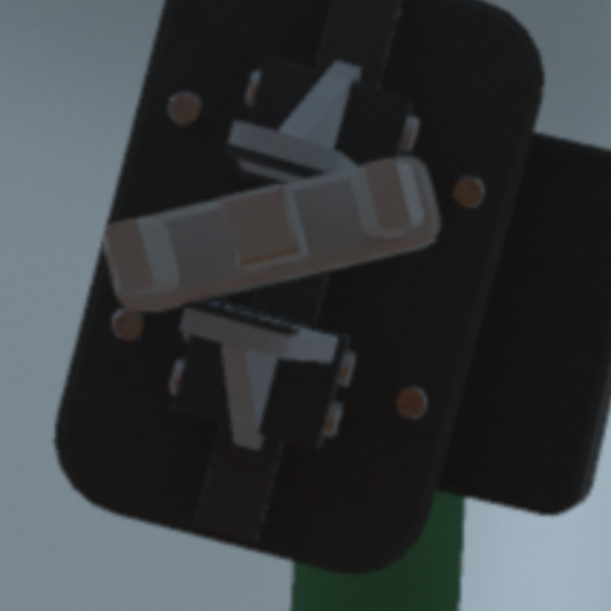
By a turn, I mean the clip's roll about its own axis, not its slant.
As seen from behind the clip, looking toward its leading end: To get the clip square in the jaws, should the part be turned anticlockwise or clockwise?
anticlockwise

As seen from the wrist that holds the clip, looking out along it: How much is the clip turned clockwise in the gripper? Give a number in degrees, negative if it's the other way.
+30

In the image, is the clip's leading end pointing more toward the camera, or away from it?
toward

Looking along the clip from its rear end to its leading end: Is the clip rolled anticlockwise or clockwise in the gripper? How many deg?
30° clockwise

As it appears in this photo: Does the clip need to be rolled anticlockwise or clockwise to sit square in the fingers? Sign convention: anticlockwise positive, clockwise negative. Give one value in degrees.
-30
